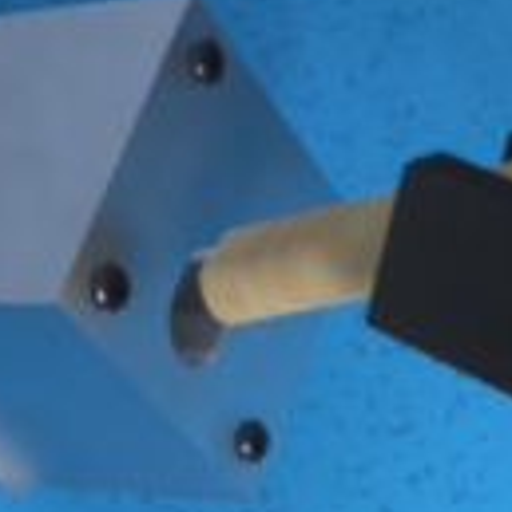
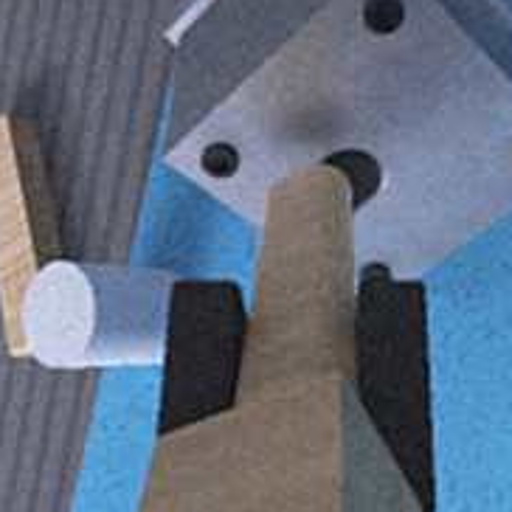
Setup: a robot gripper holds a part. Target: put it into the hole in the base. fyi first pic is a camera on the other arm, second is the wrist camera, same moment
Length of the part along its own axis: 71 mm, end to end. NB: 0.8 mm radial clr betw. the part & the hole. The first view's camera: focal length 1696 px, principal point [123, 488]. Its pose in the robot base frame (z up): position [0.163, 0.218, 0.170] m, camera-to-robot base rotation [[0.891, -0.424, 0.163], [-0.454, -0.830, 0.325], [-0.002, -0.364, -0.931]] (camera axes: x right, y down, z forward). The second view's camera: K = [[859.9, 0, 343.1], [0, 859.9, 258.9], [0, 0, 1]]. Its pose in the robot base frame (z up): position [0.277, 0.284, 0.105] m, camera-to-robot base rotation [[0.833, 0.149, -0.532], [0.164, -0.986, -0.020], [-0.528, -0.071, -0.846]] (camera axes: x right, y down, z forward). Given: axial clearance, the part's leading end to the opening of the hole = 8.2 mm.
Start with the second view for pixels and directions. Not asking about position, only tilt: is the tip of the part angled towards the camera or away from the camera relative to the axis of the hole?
Away
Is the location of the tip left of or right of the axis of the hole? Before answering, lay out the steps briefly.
Tip at [308, 197], hole at [340, 187]
Gap along the axis ≈ 8.2 mm
Pushed straight in, it lands at [305, 161]
Its miss has a component of 31.8 px left
Scale that way ≈ 7.17 px/mm
Offset = 31.8 / 7.17 = 4.4 mm
Answer: Left
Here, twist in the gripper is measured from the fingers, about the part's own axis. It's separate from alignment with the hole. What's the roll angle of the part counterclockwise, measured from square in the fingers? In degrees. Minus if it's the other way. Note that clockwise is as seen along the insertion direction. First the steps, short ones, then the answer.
Across its tip, its midline runs from [270, 213] to [347, 180]
Square in the fingers, that would run from [265, 197] to [351, 197]
So it's rolled about 25° counterclockwise
Answer: 25
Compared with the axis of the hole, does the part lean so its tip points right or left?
Right
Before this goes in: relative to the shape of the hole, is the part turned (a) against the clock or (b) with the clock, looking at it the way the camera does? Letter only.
b
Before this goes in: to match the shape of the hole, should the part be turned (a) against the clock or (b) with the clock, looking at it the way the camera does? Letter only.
a
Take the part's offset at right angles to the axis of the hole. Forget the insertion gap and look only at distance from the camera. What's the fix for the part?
Move it away from the camera.
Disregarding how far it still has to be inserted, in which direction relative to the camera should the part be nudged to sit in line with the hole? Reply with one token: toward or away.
away
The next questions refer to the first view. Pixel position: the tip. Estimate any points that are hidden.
[234, 276]
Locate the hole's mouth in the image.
[203, 308]
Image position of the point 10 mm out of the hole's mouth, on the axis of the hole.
[278, 309]
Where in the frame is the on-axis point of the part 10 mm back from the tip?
[308, 259]
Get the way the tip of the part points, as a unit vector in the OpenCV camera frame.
[-0.70, 0.08, 0.71]
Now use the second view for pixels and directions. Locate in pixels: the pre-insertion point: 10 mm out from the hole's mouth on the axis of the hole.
[346, 232]
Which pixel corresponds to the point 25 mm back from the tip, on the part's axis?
[302, 303]
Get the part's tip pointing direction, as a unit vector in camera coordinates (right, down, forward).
[-0.01, -0.51, 0.86]
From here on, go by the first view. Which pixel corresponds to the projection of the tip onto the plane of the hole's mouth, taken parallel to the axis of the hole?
[172, 276]
